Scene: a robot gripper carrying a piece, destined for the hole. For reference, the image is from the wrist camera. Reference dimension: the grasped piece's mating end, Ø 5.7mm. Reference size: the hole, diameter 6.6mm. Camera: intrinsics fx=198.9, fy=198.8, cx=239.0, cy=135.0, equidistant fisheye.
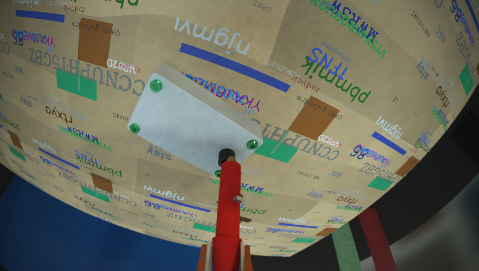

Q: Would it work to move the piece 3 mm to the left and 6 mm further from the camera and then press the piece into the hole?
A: Not yet. Tilt the piece's rear end 8° nearer to the camera, pivoting on its leading end. Then make that move, and push it straight in.
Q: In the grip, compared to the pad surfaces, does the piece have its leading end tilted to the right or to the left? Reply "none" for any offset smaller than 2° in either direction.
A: none
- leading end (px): (231, 157)
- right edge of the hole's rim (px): (231, 163)
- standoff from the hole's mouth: 1 mm
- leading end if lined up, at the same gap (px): (226, 164)
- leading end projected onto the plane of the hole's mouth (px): (231, 155)
